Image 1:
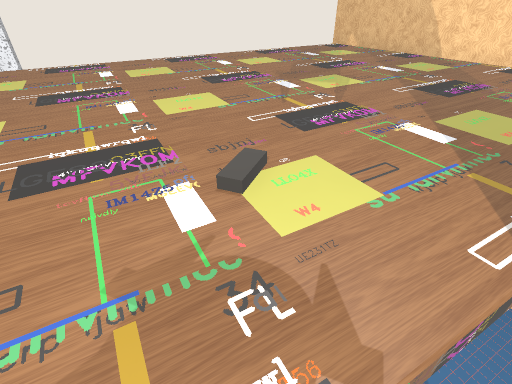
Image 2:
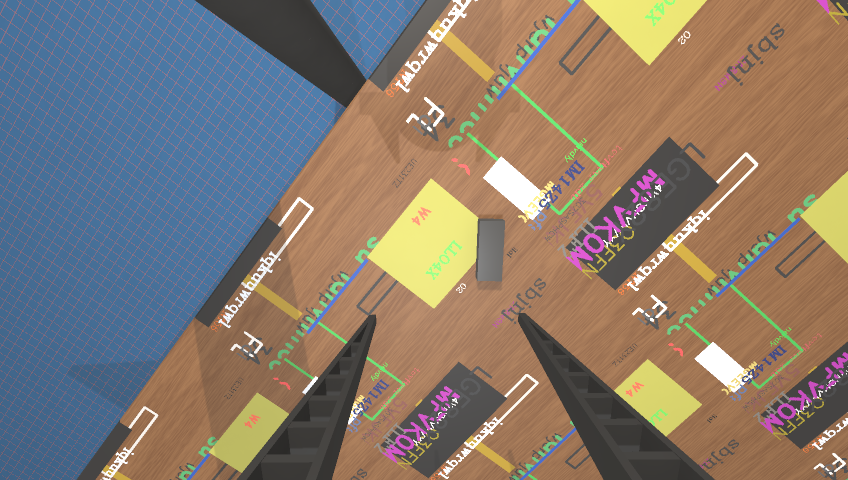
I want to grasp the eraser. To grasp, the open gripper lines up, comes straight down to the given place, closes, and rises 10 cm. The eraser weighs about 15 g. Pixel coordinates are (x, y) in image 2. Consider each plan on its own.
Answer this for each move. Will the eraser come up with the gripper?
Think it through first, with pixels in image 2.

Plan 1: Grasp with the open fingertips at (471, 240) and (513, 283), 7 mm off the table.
Way in: clear.
The fingers overlap it by 7 mm from their tips.
Width at the pads: 37 mm
Once gripped, the pads press on it about 25° from head-on.
Weight: about 15 g
Center of mass: (489, 249), 9 mm horizontally from the middle of where it's gripped
The pads can hold that.
Answer: Yes

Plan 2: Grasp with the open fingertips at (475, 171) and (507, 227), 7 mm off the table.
Way in: clear.
The fingers overlap it by 6 mm from their tips.
They only catch its edge, so the first finger pushes it aside.
Answer: No
